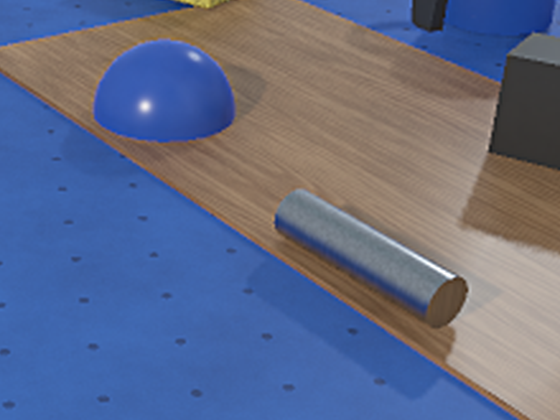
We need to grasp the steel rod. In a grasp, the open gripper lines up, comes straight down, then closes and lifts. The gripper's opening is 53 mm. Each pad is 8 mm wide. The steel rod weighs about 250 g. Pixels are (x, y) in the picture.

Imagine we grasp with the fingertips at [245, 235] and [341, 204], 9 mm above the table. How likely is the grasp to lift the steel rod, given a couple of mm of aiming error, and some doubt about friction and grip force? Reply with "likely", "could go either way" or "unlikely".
likely
